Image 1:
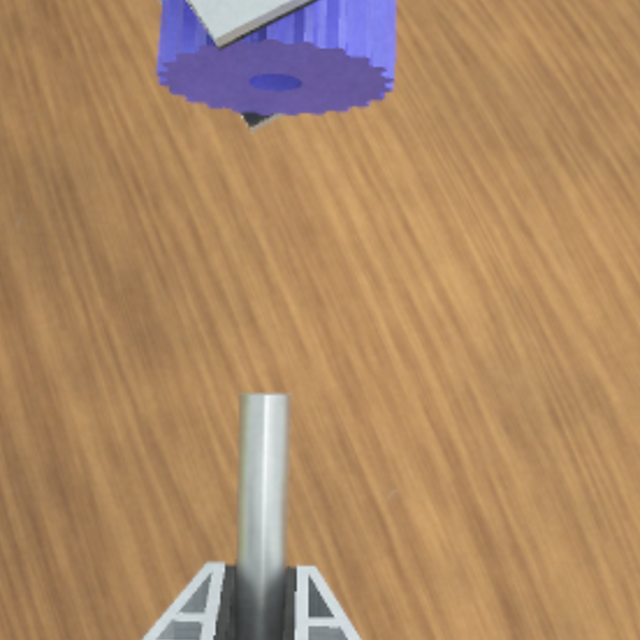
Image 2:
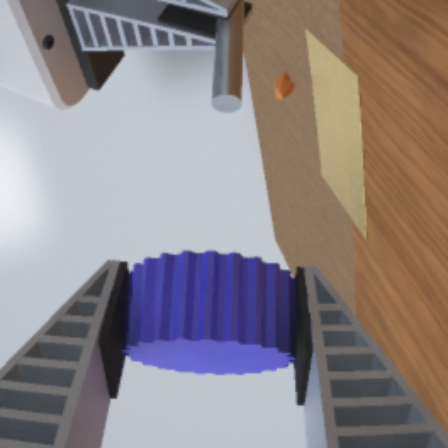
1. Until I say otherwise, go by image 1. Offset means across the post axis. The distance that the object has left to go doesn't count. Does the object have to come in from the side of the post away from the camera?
No
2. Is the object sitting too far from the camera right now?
No
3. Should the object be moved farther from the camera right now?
Yes
